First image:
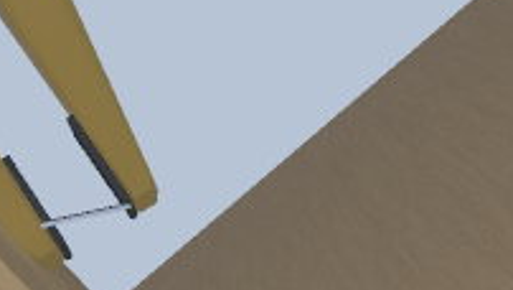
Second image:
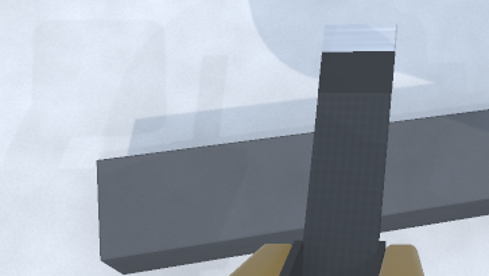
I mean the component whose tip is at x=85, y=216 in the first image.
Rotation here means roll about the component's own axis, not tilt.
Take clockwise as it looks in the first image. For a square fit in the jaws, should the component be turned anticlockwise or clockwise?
Anticlockwise
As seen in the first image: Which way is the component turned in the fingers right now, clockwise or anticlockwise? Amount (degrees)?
Clockwise, 20°
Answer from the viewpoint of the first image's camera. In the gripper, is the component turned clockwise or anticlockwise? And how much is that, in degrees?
Clockwise, 20°
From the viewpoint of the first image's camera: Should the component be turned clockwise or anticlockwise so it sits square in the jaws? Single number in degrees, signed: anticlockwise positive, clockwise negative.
+20
